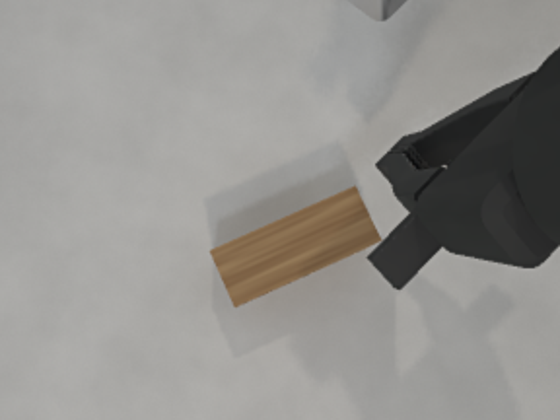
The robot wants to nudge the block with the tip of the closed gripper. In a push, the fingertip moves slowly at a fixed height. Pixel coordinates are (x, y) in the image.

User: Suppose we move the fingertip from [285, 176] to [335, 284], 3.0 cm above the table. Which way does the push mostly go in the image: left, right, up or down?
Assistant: down

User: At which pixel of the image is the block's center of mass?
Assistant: [292, 249]

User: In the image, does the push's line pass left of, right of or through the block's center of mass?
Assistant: Right of it

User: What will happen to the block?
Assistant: It slides, and turns clockwise by about 60° (seen from above).
